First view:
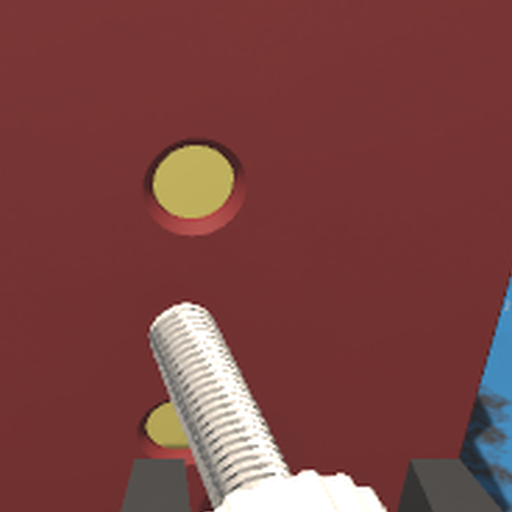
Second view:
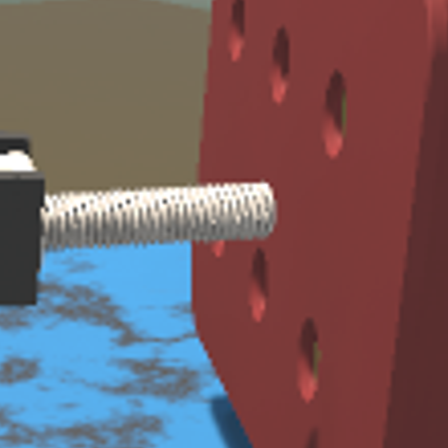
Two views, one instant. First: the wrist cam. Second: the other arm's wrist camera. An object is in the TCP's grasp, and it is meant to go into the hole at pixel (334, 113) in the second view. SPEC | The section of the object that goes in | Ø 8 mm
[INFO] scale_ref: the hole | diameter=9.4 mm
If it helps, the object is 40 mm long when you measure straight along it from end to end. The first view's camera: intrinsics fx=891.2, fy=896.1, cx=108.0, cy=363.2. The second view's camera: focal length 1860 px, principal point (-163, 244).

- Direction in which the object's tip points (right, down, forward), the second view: [0.99, -0.06, 0.15]
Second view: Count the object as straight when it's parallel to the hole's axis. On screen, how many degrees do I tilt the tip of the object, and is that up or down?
5°, down
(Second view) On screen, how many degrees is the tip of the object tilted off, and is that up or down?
5°, up
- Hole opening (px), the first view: (194, 188)
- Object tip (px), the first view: (181, 331)
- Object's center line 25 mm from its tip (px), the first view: (247, 479)
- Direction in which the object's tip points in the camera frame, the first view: [-0.18, -0.58, 0.79]
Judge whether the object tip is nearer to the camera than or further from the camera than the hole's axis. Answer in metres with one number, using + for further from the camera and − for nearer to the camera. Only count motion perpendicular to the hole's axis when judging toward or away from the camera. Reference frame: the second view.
+0.0047
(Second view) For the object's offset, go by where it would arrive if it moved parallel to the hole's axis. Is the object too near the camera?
No
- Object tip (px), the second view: (265, 210)
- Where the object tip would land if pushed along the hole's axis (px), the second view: (321, 212)
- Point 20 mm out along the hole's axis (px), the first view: (211, 272)
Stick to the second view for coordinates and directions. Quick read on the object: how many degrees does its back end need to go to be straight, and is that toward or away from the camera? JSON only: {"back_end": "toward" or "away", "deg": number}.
{"back_end": "away", "deg": 10}
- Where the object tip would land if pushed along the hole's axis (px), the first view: (177, 297)
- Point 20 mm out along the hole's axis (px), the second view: (187, 108)
